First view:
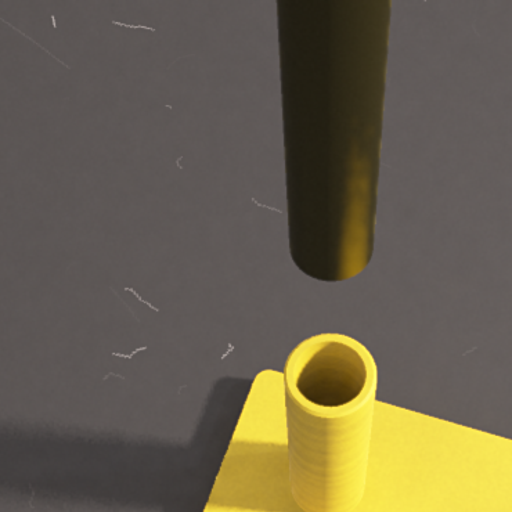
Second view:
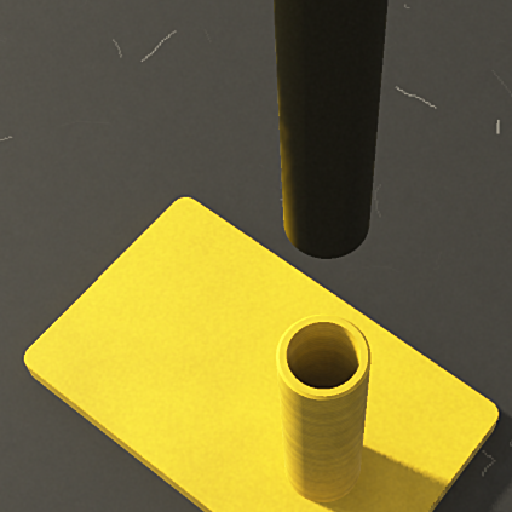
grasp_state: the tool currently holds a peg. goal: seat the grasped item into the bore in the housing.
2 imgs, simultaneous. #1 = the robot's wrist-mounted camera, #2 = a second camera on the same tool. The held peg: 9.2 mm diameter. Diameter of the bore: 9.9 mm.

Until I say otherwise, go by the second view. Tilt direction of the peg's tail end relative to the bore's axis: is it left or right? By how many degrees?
Right, 0.2 degrees
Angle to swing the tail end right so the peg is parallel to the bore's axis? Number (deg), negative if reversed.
-0.2
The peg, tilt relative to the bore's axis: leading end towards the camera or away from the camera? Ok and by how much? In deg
Away, 0.3 degrees
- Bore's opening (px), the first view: x=330, y=373
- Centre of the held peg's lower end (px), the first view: x=331, y=245
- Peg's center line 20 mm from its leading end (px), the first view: x=332, y=128
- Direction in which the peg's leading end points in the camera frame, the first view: [0.02, 0.47, 0.88]
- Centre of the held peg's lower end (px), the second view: x=326, y=221
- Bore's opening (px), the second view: x=323, y=355
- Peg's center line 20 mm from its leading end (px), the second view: x=328, y=104
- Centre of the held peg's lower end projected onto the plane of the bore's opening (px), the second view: x=325, y=353
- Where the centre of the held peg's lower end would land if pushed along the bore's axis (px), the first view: x=328, y=375
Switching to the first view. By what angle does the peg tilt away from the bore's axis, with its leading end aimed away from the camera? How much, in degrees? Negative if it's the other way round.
-0.2
